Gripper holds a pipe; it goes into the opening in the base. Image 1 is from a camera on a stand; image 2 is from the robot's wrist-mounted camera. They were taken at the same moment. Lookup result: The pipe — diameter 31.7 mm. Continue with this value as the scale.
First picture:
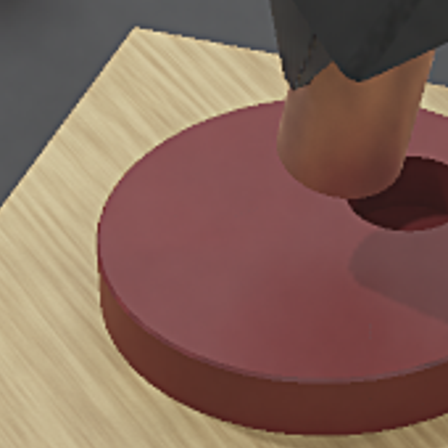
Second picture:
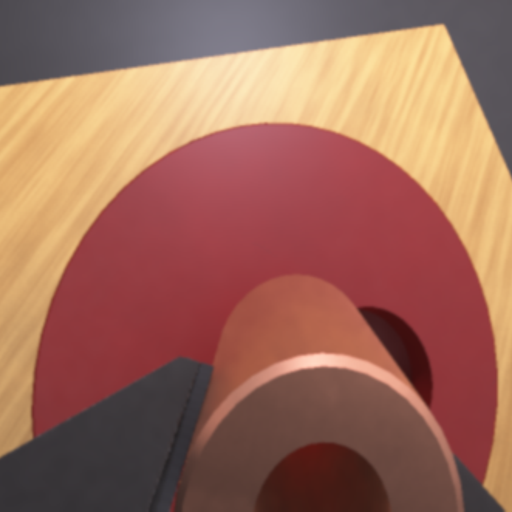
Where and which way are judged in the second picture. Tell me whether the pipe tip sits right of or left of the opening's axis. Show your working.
Tip at [294, 357], opening at [372, 377]
Gap along the axis ≈ 25.9 mm
Pushed straight in, it lands at [280, 354]
Its miss has a component of 90.9 px left
Scale that way ≈ 3.91 px/mm
Offset = 90.9 / 3.91 = 23.2 mm
Answer: Left
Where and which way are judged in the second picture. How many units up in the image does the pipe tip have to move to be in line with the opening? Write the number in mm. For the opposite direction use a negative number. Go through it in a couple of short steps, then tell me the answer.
Tip at [294, 357], opening at [372, 377]
Gap along the axis ≈ 25.9 mm
Pushed straight in, it lands at [280, 354]
Its miss has a component of 24.2 px up in the image
Scale that way ≈ 4.72 px/mm
Offset = 24.2 / 4.72 = 5.1 mm
Answer: -5.1
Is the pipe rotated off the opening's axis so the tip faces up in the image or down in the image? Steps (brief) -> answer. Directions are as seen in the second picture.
Tip at [294, 357]
30 mm back along its center line: [306, 427]
If it were straight, that would be at [320, 364]
The difference has a component of 62.9 px down in the image
At about 8.03 px/mm, that's 62.9 / 8.03 = 7.8 mm
Its tail end leans asin(7.8 / 30) = 15° that way, so its tip points up in the image
Answer: Up
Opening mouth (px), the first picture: [408, 193]
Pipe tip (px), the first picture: [340, 149]
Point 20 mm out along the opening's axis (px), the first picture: [408, 129]
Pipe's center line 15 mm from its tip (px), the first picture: [350, 108]
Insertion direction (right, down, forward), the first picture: [-0.02, 0.82, 0.57]
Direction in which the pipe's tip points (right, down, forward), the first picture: [-0.20, 0.68, 0.71]
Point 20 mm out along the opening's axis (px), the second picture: [396, 384]
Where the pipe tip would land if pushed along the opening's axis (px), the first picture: [341, 233]
